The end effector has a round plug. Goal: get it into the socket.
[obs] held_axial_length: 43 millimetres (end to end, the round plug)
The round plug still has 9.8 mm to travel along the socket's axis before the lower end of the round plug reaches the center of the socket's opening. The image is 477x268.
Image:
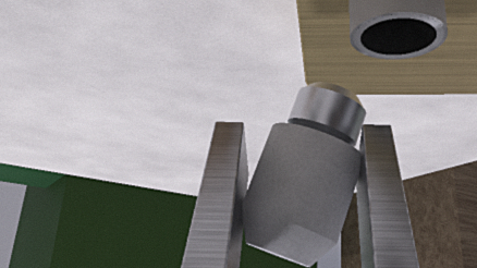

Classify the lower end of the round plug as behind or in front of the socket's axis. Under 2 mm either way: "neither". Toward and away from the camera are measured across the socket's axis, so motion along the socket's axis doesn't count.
Behind
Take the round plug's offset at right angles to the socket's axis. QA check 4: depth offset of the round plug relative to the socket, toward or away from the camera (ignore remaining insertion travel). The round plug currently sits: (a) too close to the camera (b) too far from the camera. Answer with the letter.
b
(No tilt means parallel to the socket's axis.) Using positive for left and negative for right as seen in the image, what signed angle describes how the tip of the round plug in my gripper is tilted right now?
-19°
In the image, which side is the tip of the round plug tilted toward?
Right
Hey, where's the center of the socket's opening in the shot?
[398, 37]
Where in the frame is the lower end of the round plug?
[335, 93]
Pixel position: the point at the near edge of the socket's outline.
[399, 17]
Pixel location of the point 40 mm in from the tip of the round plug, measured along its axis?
[281, 244]
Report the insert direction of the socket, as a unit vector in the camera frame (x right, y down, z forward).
[0.02, -0.91, 0.41]
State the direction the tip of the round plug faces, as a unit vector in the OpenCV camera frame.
[0.34, -0.89, 0.30]
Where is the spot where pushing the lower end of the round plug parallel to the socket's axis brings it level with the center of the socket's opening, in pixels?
[335, 59]
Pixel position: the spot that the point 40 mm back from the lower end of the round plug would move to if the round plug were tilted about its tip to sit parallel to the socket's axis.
[336, 253]
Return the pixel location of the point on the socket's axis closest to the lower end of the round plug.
[400, 73]
